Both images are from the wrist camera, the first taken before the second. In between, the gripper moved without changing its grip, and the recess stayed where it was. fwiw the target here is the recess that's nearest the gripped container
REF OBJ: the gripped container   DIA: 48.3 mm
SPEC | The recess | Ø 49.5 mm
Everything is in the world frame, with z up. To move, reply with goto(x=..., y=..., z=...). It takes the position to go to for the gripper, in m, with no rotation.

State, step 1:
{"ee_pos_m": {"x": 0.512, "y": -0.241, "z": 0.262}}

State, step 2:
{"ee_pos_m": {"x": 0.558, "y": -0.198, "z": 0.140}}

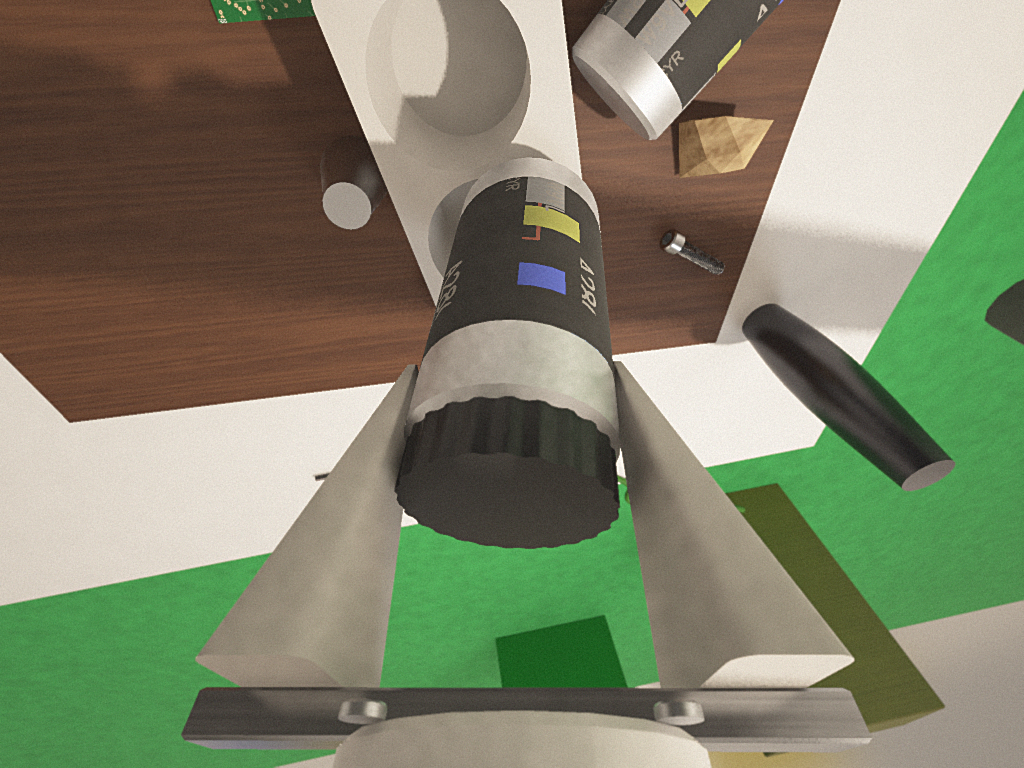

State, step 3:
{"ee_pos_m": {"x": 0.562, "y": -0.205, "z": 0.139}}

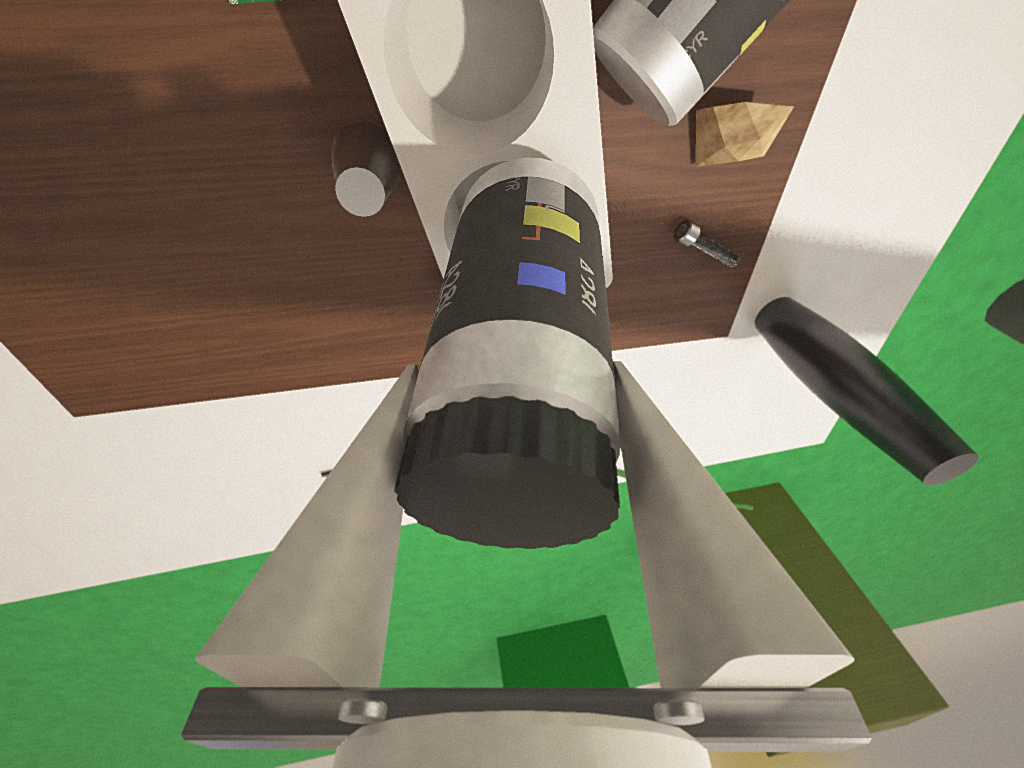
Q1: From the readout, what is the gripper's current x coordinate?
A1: 0.562 m
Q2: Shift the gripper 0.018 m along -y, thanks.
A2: goto(x=0.562, y=-0.223, z=0.139)
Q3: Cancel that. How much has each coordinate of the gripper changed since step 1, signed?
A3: {"x": 0.050, "y": 0.036, "z": -0.123}
